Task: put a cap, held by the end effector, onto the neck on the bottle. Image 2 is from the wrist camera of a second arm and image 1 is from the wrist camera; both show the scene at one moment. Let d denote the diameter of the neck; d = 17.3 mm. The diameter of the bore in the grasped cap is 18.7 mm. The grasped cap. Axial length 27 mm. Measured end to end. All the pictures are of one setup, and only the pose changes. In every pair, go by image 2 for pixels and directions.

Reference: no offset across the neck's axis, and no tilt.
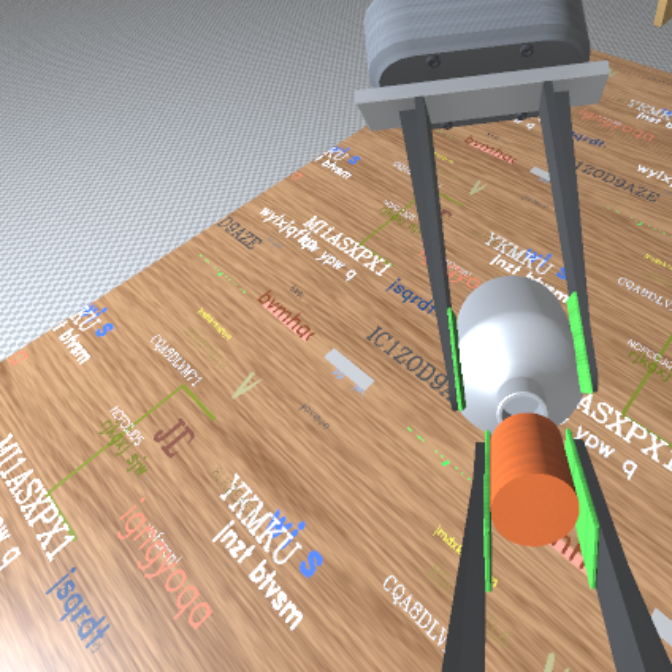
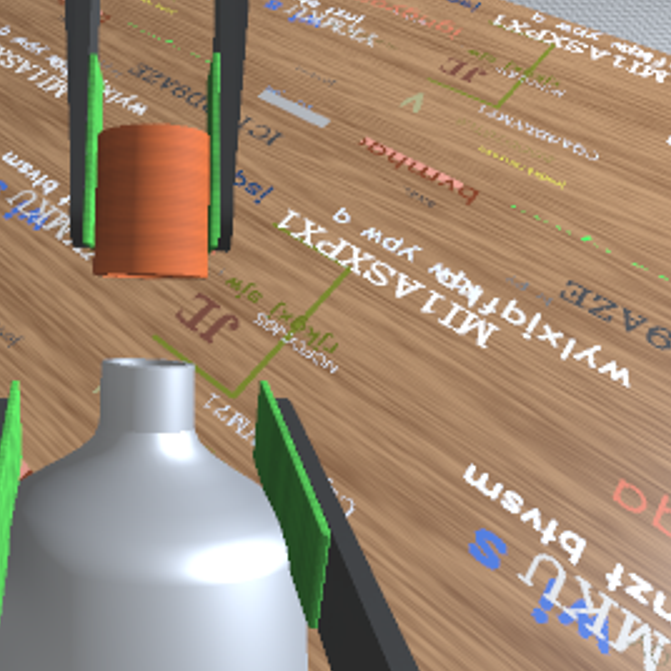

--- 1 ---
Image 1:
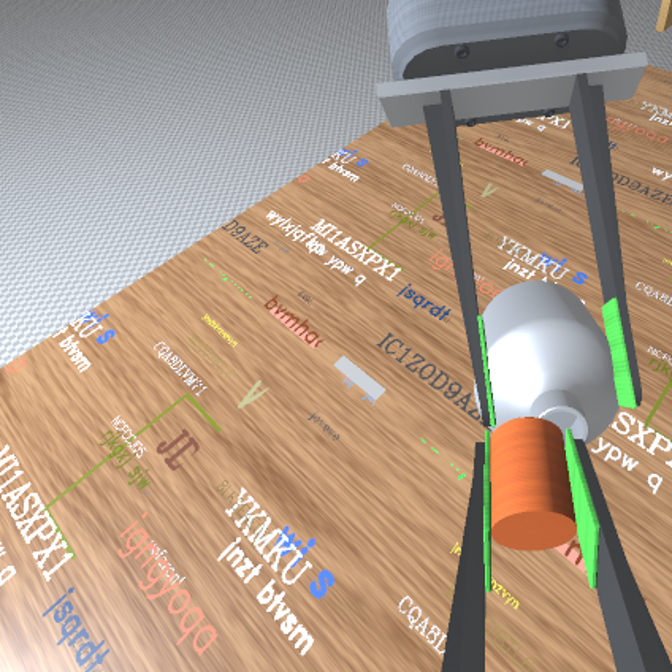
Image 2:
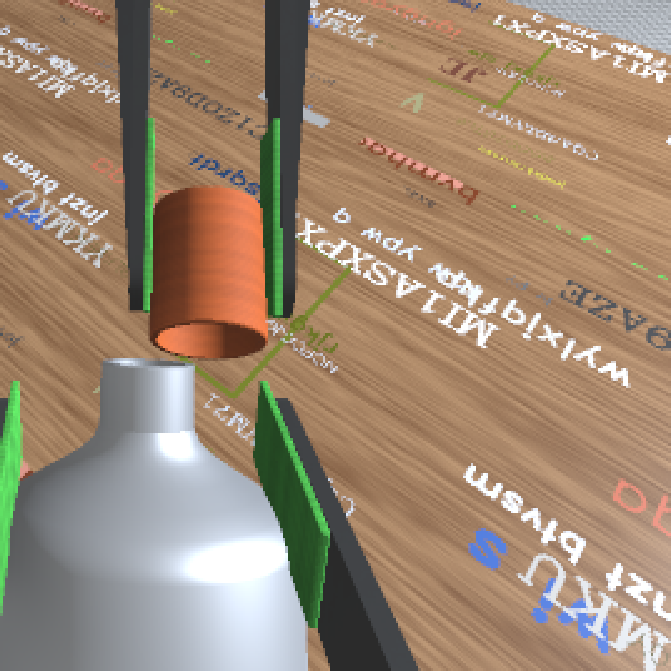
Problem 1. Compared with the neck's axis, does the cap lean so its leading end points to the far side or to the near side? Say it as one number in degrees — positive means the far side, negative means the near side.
-22
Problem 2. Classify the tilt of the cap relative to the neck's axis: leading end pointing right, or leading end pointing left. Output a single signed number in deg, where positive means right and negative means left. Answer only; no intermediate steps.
0

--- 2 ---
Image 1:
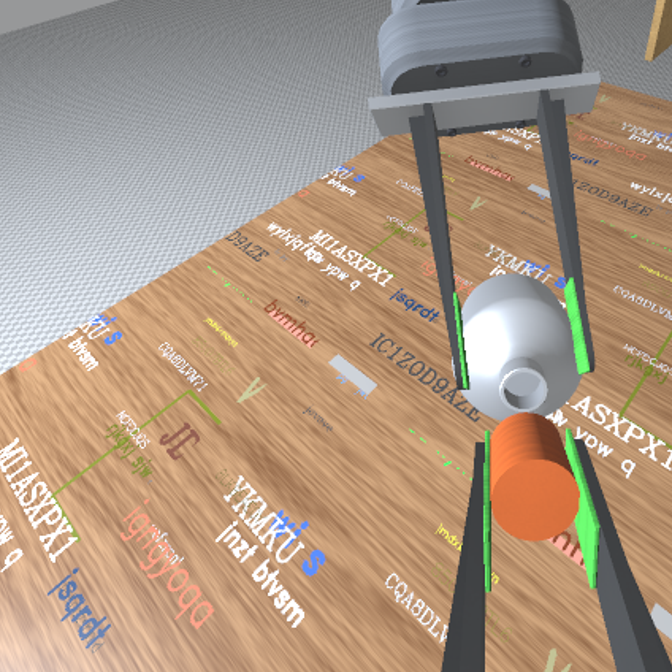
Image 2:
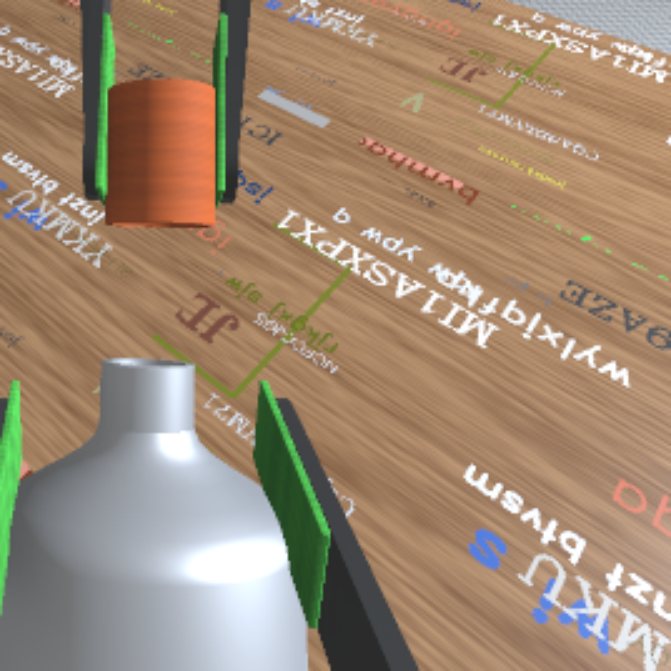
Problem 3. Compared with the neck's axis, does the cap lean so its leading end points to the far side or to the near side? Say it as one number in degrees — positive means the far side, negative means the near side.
+4
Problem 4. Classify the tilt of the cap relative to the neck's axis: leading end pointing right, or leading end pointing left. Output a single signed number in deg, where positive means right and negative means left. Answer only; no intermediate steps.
0
